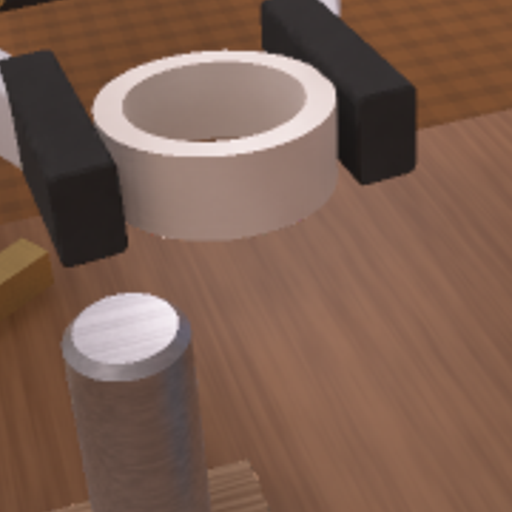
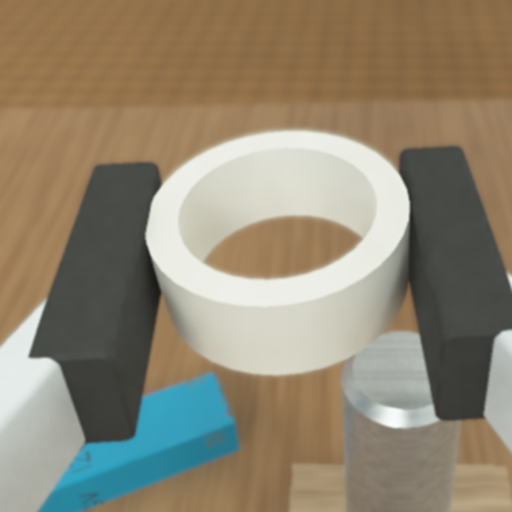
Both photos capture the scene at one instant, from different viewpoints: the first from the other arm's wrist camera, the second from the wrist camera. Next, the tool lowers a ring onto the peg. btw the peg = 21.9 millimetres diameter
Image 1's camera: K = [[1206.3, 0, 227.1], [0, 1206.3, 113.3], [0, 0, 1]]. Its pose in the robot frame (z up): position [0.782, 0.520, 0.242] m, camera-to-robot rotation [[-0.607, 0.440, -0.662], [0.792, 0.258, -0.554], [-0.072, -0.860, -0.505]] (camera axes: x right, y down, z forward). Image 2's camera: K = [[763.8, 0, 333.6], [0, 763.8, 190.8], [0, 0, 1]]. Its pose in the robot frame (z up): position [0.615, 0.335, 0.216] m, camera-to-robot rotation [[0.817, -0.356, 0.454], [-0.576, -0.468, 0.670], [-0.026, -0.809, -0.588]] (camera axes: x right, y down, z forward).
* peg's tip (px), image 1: (125, 327)
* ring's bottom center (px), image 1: (219, 179)
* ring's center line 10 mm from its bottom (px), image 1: (215, 124)
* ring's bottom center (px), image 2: (287, 276)
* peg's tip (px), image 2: (403, 368)
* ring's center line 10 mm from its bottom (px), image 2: (280, 229)
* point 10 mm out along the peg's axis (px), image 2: (404, 329)
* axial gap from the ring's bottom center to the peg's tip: 23.8 mm
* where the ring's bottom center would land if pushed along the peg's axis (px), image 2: (295, 377)
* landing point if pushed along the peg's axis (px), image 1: (230, 294)

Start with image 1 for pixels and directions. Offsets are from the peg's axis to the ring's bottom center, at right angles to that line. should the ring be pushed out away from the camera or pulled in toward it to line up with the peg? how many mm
pulled in toward the camera, 5.0 mm

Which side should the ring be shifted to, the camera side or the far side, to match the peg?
The camera side, 5.0 mm.

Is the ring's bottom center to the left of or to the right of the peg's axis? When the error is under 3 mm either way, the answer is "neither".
right

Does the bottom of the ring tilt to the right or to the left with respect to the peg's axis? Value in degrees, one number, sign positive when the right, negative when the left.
-1

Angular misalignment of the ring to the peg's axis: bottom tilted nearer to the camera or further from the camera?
nearer

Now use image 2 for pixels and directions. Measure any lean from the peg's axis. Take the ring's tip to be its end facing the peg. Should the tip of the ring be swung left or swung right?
It should be swung left.

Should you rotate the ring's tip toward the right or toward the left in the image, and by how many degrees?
Toward the left, 2°
